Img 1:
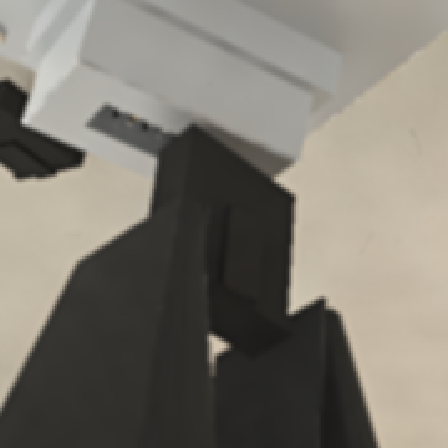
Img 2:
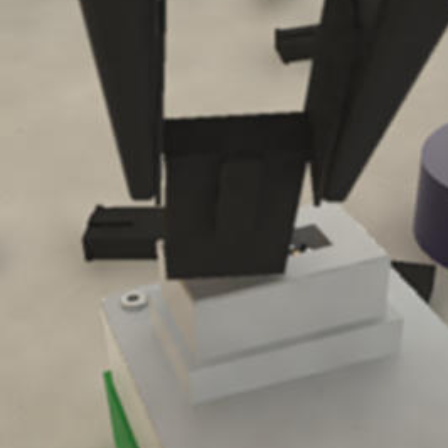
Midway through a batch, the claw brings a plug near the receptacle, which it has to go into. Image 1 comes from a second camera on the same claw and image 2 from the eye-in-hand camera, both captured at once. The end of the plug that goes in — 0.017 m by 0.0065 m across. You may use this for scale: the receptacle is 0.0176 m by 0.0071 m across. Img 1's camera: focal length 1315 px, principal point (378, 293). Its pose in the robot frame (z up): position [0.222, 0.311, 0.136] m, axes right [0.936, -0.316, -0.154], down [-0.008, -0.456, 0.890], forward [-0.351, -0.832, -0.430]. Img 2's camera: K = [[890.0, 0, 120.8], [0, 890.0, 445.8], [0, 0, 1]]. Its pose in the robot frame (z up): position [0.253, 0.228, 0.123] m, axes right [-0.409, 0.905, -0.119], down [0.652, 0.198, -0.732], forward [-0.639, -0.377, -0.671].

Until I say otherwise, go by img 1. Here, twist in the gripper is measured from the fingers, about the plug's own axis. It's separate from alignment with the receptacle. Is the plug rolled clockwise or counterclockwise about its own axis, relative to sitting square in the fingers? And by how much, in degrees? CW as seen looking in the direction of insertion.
counterclockwise, 5 degrees

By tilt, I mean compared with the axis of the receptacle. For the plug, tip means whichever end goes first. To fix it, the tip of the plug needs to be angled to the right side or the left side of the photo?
It needs to be angled to the right side.

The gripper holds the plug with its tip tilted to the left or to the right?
The tip is tilted to the left.

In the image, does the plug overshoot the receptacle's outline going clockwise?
Yes.

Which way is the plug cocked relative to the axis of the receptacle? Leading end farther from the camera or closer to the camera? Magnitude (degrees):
farther, 17 degrees

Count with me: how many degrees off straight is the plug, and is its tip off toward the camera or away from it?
17 degrees, away from the camera.
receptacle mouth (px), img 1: (159, 143)
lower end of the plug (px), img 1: (228, 171)
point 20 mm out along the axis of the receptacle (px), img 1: (121, 285)
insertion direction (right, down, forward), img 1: [0.15, -0.89, 0.43]
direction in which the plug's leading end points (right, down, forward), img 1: [0.00, -0.75, 0.66]
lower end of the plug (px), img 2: (222, 261)
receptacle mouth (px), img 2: (268, 247)
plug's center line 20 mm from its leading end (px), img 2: (235, 152)
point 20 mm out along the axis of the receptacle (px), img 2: (267, 116)
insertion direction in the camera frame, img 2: [0.12, 0.73, 0.67]
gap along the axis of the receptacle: 2 mm
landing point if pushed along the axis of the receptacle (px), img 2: (223, 271)
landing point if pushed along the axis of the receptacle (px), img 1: (231, 159)
